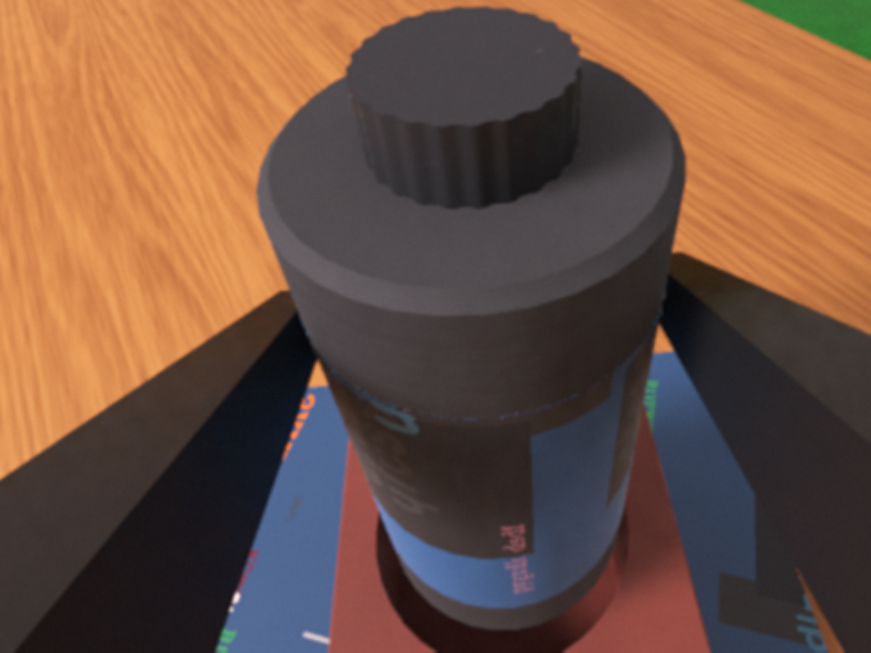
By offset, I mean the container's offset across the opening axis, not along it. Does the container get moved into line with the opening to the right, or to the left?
left
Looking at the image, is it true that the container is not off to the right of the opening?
No
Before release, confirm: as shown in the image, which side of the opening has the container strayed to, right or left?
Right
